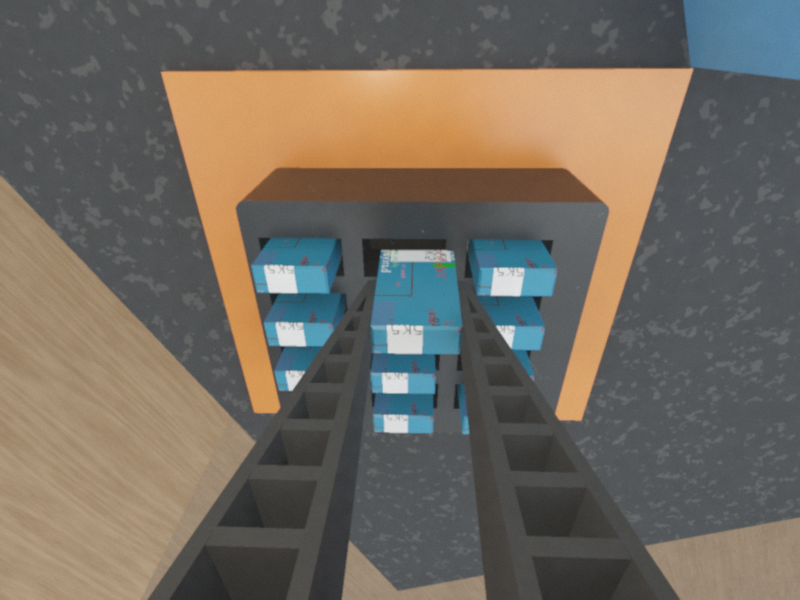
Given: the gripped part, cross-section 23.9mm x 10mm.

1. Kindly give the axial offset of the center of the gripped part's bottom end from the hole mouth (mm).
4
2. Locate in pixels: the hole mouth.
(404, 258)
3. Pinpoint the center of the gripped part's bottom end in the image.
(417, 262)
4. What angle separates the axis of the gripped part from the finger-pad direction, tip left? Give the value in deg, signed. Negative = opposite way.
-0.1
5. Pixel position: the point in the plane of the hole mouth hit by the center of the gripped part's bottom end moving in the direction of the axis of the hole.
(417, 256)
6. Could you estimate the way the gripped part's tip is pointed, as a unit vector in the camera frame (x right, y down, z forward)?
[0.04, -0.60, 0.80]
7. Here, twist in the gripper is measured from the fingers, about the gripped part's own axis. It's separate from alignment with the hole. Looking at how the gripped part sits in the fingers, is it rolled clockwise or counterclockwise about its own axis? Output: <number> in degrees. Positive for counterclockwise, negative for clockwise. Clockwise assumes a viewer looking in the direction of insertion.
0.0
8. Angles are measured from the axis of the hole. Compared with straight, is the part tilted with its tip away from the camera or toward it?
It's tilted with its tip toward the camera.
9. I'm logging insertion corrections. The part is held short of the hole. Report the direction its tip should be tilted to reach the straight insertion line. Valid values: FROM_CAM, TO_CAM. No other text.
FROM_CAM
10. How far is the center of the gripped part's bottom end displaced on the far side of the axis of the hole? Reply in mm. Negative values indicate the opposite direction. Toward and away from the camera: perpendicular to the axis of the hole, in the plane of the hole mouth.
-1
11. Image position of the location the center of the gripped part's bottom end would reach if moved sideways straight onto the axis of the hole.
(403, 263)
